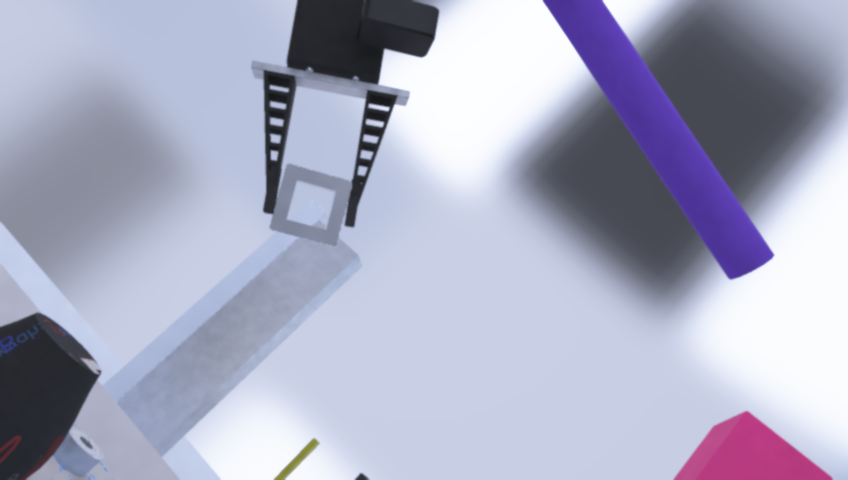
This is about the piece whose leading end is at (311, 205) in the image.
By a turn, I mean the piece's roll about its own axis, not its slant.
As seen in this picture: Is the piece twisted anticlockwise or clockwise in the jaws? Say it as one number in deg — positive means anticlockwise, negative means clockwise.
-6

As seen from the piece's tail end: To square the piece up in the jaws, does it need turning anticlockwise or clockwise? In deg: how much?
clockwise, 6°

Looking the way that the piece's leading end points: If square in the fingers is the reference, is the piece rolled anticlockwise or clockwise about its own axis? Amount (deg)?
anticlockwise, 6°

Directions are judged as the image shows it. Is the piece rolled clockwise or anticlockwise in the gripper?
clockwise
